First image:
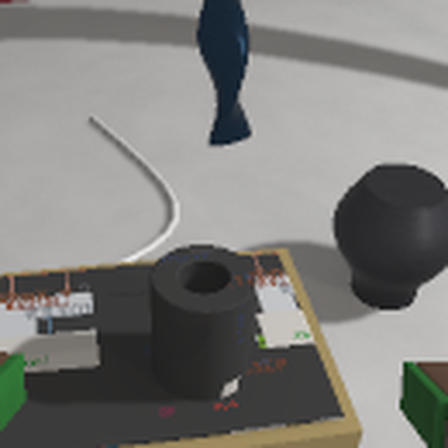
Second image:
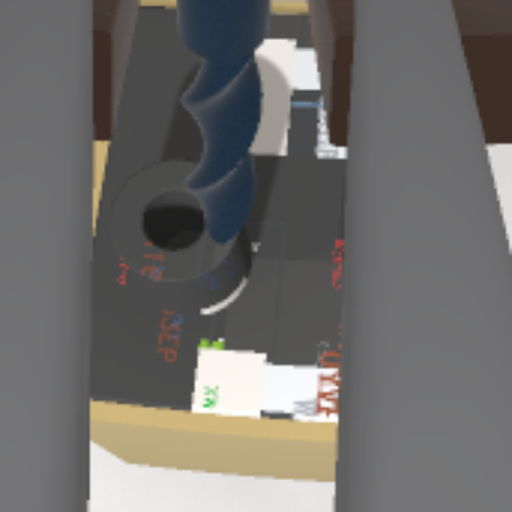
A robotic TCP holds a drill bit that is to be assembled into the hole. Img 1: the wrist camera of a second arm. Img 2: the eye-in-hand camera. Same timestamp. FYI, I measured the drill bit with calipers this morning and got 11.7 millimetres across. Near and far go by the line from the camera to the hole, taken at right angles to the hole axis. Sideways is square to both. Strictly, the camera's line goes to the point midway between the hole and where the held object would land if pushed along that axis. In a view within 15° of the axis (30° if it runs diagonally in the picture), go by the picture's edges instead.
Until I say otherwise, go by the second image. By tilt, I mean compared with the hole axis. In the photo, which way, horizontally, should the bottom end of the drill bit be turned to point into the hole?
Right
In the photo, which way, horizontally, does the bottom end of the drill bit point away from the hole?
Left
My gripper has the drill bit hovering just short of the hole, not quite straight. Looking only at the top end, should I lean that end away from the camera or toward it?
Toward the camera.
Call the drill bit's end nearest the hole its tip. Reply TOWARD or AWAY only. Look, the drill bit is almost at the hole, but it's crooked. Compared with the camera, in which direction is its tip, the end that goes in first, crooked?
TOWARD
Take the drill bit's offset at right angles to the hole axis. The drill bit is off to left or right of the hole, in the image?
Right
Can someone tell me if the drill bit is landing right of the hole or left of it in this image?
It's landing right of it.
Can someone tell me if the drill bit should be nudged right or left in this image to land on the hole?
It should be nudged left.
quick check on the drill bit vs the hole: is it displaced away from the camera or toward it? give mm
toward the camera, 12.5 mm
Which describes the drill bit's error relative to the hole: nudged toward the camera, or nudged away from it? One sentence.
It's nudged toward the camera.
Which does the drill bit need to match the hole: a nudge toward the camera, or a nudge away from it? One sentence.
It needs a nudge away from the camera.
